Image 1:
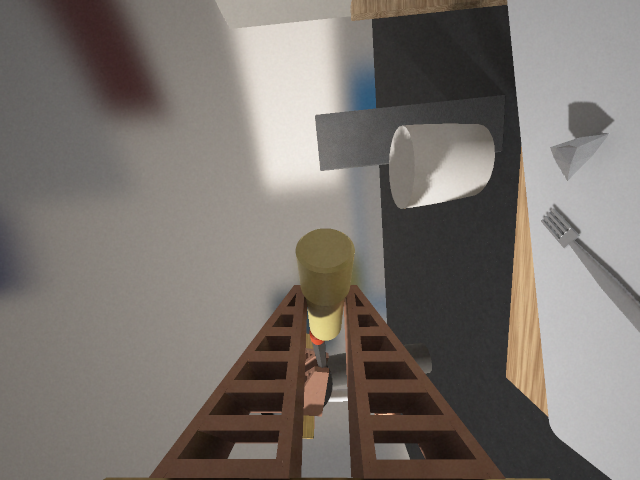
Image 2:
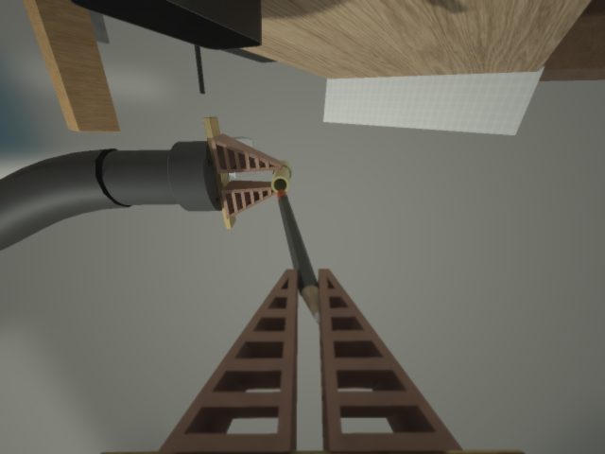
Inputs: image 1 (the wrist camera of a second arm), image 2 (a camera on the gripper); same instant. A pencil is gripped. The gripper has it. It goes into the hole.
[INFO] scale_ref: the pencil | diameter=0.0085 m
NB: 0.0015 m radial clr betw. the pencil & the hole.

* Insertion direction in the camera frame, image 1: [-0.01, -0.63, -0.77]

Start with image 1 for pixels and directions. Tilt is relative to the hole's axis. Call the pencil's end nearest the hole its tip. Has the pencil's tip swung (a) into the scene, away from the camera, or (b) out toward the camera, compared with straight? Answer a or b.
b

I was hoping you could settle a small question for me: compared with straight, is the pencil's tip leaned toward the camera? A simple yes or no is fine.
Yes
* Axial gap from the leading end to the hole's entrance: 11 mm
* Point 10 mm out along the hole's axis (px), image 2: x=279, y=188
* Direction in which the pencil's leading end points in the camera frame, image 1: [-0.02, -0.52, -0.85]
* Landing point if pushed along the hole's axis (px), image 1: x=316, y=322
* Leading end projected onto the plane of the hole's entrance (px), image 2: x=282, y=190
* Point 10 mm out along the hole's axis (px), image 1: x=325, y=332
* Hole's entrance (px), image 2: x=280, y=185

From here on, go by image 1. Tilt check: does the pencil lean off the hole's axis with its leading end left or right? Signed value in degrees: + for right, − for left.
-1
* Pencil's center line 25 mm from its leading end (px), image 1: x=318, y=341
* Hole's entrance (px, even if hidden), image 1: x=325, y=324
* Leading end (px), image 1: x=317, y=331
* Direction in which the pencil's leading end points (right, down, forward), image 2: [-0.18, -0.49, 0.85]

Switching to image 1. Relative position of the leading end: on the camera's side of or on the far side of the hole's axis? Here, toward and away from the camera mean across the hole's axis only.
Far side

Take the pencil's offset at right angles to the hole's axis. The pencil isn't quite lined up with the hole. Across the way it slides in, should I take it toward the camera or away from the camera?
toward
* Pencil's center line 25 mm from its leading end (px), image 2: x=284, y=205
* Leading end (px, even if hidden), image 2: x=281, y=194

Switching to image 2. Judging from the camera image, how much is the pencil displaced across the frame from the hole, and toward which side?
2 mm toward the right

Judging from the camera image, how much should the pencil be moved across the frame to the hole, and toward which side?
2 mm toward the left
